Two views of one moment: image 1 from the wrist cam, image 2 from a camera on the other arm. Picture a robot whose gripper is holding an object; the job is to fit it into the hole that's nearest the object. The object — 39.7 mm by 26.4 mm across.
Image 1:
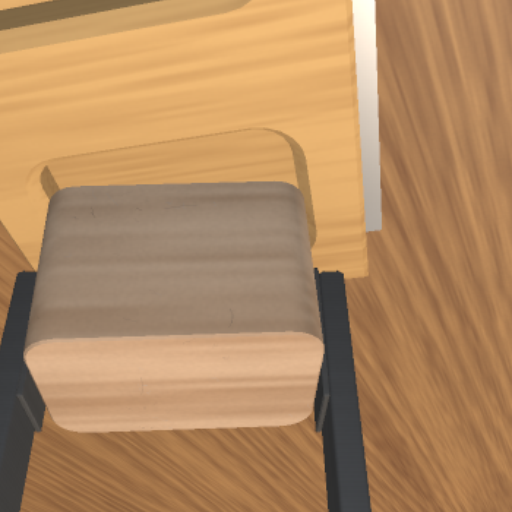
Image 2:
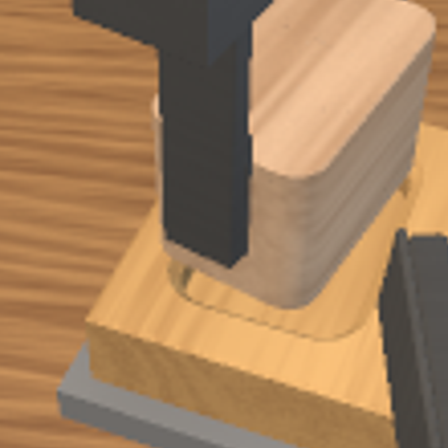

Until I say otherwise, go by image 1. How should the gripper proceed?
Swing the object's back end 2° to the left, pivoting on its leading end. Turn it 11° anticlockwise, as seen from its back end. Shift the object 0.9 mm to the left and 1.7 mm toward the viewer. Then slide it straight in.
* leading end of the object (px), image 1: [180, 240]
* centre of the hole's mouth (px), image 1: [177, 216]
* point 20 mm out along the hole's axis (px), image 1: [170, 313]
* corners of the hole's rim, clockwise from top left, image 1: [26, 172], [288, 133], [308, 253], [90, 280]
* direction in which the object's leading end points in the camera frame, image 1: [-0.04, -0.81, 0.59]
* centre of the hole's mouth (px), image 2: [300, 219]
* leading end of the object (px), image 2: [289, 200]
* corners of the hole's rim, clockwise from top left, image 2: [261, 119], [419, 159], [345, 338], [169, 285]
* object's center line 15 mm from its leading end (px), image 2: [293, 130]
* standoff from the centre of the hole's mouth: 3.9 mm
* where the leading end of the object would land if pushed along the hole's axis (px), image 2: [288, 218]
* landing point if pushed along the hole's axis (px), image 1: [181, 223]
